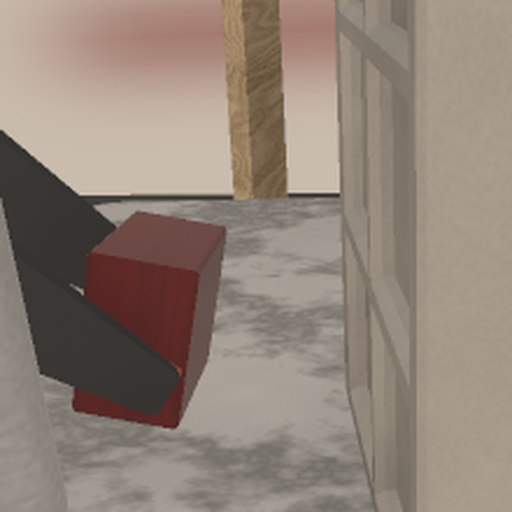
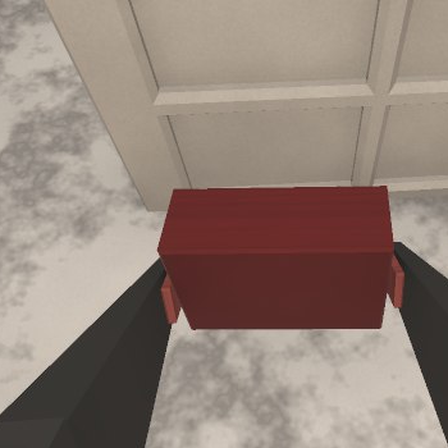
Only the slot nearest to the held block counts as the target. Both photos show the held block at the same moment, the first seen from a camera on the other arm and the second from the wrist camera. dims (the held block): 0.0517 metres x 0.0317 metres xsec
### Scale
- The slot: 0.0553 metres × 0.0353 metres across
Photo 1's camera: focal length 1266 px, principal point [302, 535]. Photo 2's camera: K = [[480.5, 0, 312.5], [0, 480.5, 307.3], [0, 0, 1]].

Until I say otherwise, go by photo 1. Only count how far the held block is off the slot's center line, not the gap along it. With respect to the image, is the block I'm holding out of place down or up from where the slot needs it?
up
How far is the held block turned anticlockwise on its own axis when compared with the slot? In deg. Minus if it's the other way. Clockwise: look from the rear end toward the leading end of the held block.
3
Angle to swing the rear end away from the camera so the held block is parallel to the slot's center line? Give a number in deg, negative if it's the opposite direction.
-2
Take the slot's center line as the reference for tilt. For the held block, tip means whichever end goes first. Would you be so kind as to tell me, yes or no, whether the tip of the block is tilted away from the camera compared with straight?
No
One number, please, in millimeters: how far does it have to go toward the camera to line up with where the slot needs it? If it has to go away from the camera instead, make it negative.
-5 mm
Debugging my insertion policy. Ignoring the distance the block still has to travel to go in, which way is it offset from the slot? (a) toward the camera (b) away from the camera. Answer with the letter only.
a
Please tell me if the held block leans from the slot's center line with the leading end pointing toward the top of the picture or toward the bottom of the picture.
Down
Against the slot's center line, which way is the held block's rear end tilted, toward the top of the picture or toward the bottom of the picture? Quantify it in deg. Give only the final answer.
Up, 13°
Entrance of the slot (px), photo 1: [358, 350]
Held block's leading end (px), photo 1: [204, 321]
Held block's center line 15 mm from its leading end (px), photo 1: [134, 309]
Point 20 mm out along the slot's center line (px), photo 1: [266, 355]
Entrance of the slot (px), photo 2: [270, 159]
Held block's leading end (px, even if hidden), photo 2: [284, 231]
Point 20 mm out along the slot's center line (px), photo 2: [273, 213]
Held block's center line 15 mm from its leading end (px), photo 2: [281, 275]
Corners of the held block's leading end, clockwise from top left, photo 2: [177, 189], [383, 186], [374, 267], [204, 269]
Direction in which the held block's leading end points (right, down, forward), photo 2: [0.01, -0.81, 0.58]
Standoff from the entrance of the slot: 33 mm
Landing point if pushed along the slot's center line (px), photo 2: [278, 138]
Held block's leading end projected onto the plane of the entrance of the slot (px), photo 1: [358, 313]
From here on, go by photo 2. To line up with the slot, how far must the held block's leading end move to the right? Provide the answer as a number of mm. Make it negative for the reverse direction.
-3
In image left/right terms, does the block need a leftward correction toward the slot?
Yes
